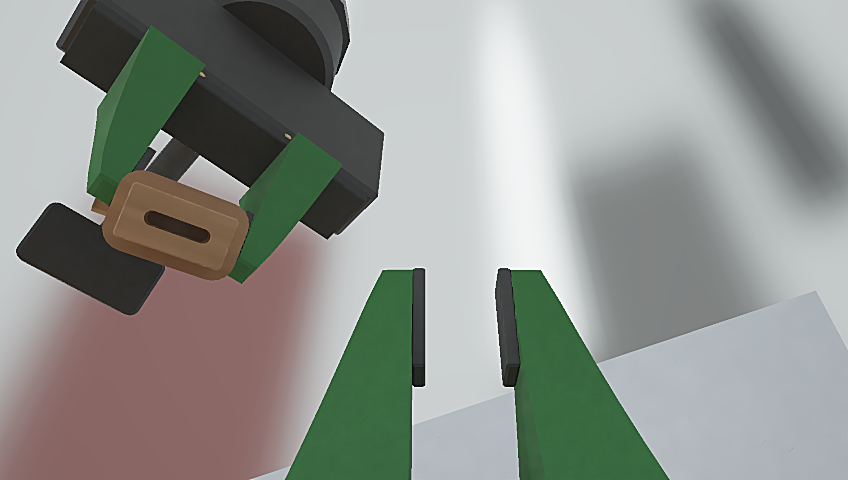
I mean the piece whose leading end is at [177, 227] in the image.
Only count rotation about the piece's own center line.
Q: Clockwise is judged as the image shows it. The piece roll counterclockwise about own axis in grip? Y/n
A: yes
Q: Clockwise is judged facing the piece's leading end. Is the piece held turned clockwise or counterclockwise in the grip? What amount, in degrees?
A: counterclockwise, 12°
